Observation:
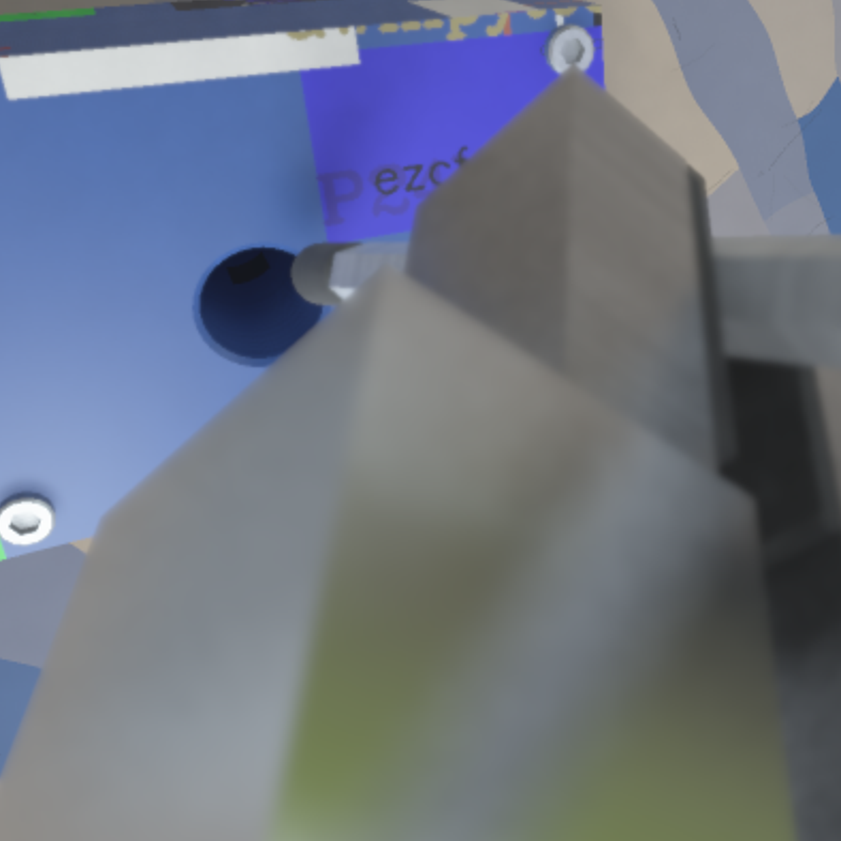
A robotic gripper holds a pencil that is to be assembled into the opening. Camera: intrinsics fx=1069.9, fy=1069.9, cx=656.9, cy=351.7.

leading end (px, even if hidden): [320, 273]
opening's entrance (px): [263, 305]
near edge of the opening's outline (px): [234, 255]
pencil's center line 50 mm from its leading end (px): [503, 283]
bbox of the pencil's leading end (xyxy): [297, 250, 342, 296]
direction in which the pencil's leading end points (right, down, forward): [-0.58, -0.08, 0.81]
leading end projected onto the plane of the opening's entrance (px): [307, 254]
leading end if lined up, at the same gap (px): [274, 327]

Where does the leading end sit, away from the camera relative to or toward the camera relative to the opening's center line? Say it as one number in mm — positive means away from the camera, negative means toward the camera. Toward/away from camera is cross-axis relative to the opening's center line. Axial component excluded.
-3.7

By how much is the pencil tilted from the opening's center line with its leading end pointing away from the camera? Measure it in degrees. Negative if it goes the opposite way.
+11.3

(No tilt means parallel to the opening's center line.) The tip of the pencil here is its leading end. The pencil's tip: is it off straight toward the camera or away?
Away, by 11.3°.

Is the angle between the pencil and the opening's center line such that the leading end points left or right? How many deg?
left, 14.0°

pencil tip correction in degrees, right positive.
14.0
